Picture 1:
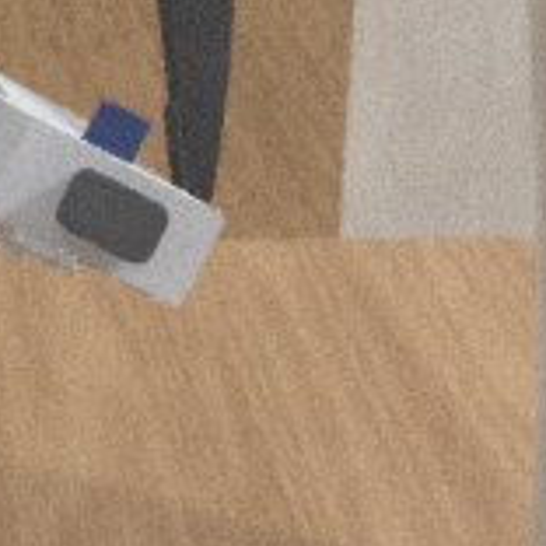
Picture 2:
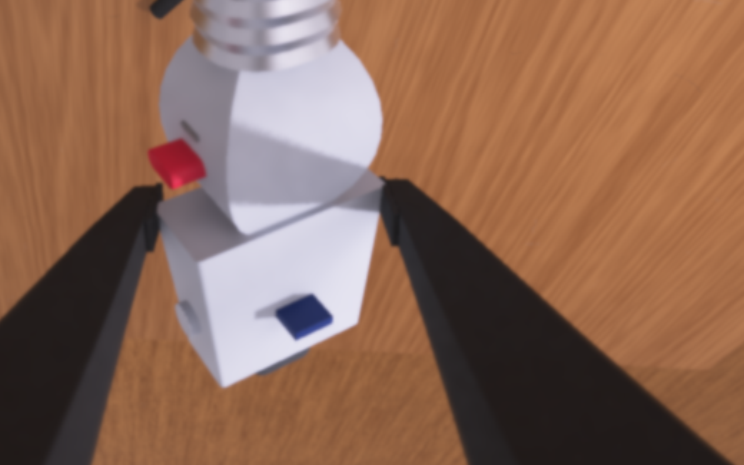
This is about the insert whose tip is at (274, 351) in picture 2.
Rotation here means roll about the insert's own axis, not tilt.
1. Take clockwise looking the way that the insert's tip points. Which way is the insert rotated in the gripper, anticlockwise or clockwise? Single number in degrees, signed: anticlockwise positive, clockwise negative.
30
